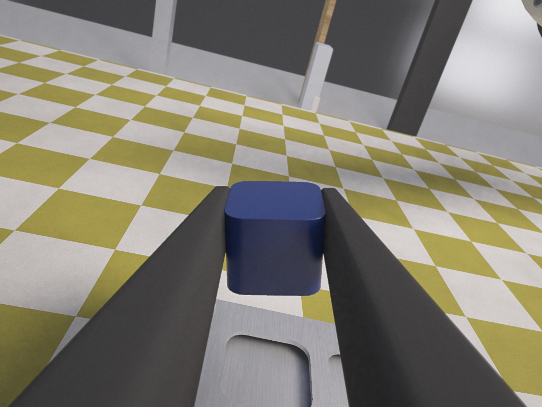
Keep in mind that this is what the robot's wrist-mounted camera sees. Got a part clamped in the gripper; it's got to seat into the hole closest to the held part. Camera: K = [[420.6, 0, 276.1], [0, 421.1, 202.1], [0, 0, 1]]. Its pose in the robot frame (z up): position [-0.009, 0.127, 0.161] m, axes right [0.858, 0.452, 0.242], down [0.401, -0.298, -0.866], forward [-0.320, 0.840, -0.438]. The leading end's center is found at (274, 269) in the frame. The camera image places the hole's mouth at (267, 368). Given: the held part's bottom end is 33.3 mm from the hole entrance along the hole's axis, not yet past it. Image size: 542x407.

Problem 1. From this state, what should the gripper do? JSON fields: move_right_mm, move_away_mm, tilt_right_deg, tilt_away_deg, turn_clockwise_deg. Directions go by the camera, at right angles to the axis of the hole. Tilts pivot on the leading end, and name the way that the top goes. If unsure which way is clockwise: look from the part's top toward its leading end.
{"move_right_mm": 7.6, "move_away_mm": -6.4, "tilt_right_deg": 13, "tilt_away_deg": 0, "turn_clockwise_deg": 1}
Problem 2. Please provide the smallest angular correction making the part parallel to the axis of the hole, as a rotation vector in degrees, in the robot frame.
[-3, 13, 0]
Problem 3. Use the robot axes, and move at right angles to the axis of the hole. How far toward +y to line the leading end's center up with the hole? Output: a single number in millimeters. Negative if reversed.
-4.0
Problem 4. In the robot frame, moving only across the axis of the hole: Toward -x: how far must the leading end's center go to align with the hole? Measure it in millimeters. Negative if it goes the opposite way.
-9.1
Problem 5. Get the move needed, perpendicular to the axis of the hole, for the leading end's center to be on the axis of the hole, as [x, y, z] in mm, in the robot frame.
[9.1, -4.0, 0.0]
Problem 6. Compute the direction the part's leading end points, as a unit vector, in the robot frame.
[0.22, 0.06, -0.97]
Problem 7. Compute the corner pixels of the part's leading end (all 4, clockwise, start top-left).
(234, 246), (314, 247), (322, 296), (224, 295)
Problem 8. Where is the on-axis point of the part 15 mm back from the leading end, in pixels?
(275, 225)
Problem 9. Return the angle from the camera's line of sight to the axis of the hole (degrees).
43
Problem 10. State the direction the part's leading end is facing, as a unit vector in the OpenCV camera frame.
[-0.02, 0.92, 0.40]
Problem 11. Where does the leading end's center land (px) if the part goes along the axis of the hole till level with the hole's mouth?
(250, 347)
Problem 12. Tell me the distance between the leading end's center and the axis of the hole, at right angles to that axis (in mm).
9.9
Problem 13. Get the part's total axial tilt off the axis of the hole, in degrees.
13
